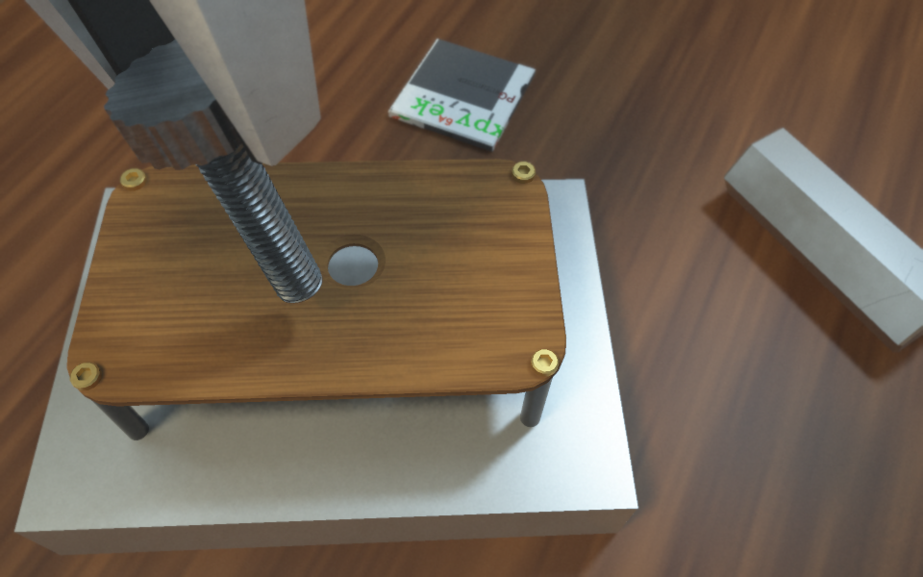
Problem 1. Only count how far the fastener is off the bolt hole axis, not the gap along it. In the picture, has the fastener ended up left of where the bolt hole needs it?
Yes

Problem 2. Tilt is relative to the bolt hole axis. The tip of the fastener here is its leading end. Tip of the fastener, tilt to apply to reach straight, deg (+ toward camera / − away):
-12°

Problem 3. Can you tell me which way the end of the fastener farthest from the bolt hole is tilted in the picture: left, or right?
Left

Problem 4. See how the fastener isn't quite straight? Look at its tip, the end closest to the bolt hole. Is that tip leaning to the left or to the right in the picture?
Right

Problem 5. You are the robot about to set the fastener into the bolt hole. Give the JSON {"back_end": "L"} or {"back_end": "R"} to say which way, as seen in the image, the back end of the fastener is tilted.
{"back_end": "L"}

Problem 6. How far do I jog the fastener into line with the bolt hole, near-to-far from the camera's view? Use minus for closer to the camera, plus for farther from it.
+10 mm

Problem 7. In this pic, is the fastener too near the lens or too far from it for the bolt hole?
Too near

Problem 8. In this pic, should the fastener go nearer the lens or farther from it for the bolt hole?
Farther
